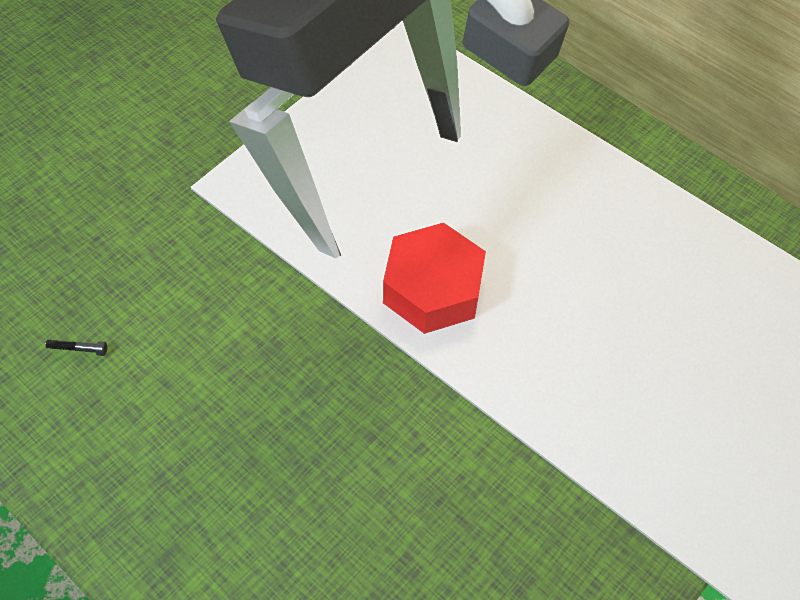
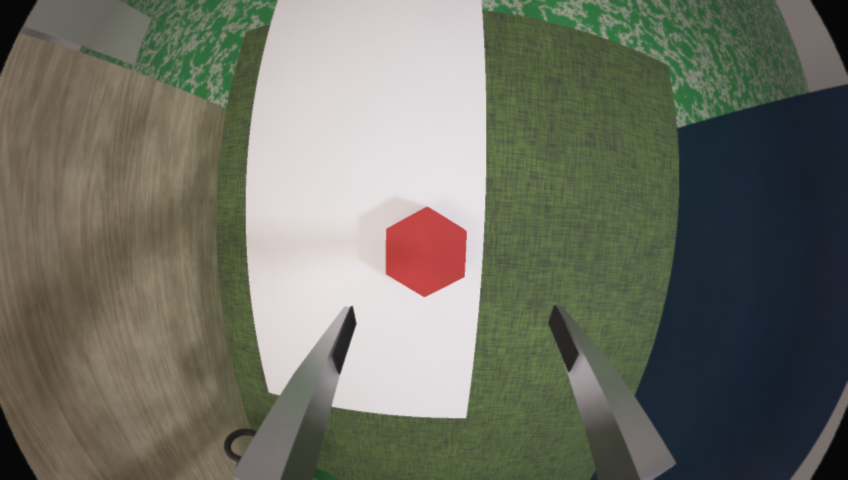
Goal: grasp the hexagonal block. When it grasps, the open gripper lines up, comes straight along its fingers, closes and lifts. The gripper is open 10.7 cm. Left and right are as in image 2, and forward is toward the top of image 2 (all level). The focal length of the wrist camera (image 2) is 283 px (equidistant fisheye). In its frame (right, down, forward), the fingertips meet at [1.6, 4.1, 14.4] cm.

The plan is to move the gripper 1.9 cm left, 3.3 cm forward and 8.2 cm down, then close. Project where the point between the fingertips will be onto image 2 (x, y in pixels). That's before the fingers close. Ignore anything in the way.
[424, 238]

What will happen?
It's held firmly, and lifts cleanly.
